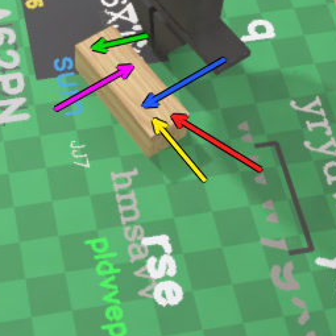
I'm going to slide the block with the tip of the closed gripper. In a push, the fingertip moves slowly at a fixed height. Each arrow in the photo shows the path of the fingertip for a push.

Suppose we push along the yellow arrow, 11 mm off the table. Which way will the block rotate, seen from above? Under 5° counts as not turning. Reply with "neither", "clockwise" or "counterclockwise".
neither
